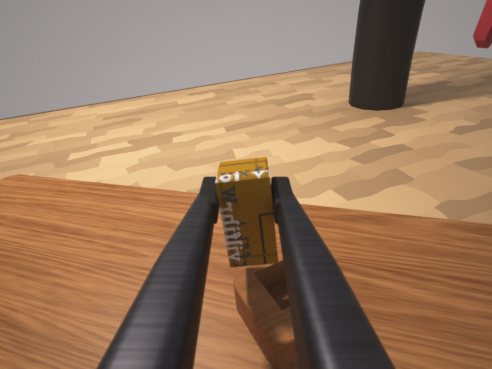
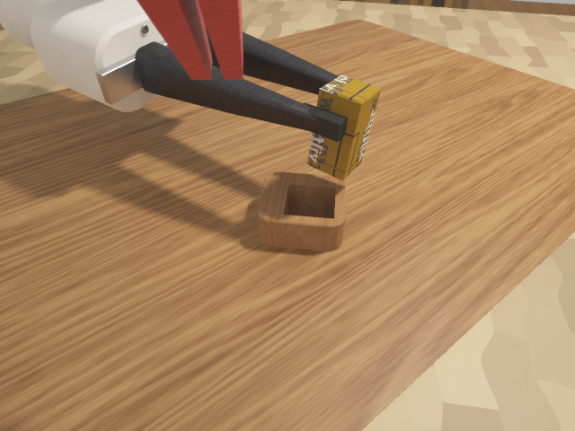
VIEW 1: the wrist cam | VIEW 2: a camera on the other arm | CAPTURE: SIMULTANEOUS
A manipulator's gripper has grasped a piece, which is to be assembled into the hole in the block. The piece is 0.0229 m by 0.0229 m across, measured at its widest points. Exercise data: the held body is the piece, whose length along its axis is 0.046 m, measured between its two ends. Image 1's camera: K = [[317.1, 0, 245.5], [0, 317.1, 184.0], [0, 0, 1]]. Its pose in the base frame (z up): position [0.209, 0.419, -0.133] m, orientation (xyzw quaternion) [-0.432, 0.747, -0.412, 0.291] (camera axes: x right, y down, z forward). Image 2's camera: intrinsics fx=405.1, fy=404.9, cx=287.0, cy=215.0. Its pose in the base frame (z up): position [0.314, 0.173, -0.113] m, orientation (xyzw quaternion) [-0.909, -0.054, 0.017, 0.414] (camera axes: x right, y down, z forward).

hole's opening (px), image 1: x=290, y=279
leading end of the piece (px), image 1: x=254, y=251
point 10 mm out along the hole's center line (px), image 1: x=289, y=265
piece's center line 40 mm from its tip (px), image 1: x=244, y=180
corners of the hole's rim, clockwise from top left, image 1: x=253, y=273, x=296, y=253, x=329, y=286, x=282, y=310
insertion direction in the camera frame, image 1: [0.08, 0.87, 0.49]
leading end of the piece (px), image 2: x=334, y=164
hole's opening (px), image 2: x=310, y=200
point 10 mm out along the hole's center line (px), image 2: x=311, y=186
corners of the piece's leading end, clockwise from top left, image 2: x=309, y=165, x=327, y=150, x=359, y=164, x=342, y=180
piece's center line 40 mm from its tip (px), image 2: x=348, y=99
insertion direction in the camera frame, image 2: [-0.01, 0.75, 0.66]
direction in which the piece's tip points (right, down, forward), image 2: [-0.10, 0.74, 0.66]
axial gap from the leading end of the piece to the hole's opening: 16 mm
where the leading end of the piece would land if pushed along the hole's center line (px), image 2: x=331, y=187
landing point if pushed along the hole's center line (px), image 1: x=256, y=275
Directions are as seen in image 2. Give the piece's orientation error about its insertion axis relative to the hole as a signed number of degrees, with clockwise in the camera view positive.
27°
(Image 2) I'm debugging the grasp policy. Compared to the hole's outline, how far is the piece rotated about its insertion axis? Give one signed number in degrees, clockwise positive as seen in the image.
27°
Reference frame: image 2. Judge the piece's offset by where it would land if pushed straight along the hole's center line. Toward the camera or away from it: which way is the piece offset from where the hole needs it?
Away
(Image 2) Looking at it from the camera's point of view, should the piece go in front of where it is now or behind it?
front
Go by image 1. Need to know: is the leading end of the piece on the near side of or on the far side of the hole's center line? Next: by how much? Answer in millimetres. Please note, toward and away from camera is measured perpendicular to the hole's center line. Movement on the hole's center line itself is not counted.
far side, 4 mm
